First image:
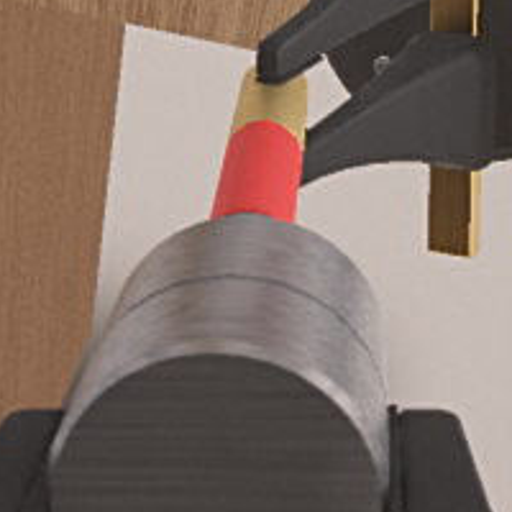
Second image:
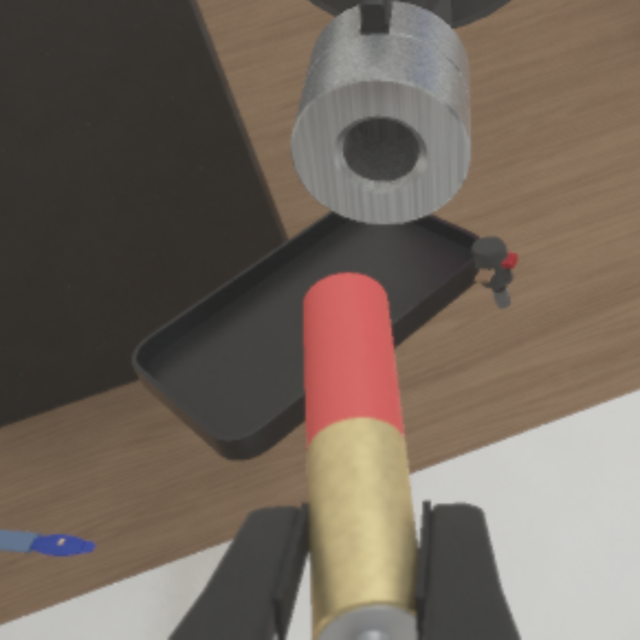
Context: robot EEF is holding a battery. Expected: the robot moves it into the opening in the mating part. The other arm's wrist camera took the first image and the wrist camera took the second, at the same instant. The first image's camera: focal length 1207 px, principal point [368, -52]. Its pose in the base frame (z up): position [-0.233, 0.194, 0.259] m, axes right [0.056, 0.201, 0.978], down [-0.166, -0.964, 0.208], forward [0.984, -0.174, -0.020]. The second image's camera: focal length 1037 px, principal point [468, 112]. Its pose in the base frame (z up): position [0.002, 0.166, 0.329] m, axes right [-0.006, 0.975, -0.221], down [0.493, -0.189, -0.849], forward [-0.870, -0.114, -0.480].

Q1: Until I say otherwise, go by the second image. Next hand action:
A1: Swing the battery's tail end 8° to the left, pivoting on its tip. Shift the battery 2 mm to the right and 3 mm nearer to the camera. Then slide it straight in.
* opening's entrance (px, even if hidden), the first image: [248, 343]
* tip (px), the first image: [248, 247]
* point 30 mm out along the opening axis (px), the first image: [272, 218]
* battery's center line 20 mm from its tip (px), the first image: [262, 165]
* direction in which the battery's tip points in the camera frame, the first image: [0.00, 0.32, -0.95]
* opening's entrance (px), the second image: [380, 155]
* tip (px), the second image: [345, 303]
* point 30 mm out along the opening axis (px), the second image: [364, 297]
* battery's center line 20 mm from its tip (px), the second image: [354, 429]
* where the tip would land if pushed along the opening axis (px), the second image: [363, 171]
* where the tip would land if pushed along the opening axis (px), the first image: [219, 369]

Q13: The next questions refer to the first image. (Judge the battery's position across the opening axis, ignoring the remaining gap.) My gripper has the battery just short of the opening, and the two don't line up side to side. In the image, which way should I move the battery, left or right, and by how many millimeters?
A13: Right, 2 mm

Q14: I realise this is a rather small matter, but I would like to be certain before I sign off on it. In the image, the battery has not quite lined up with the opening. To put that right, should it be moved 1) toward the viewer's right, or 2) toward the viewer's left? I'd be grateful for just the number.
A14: 1
